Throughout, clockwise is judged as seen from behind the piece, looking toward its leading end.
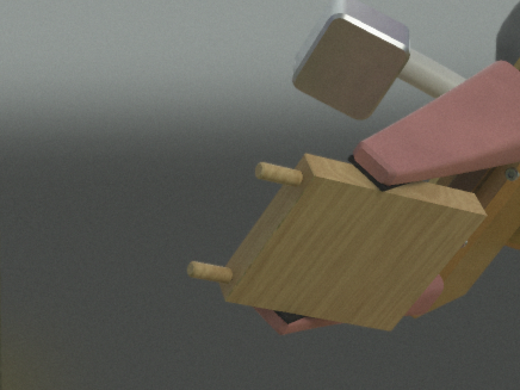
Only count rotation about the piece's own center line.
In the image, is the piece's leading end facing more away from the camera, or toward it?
Toward

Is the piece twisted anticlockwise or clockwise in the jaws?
Anticlockwise
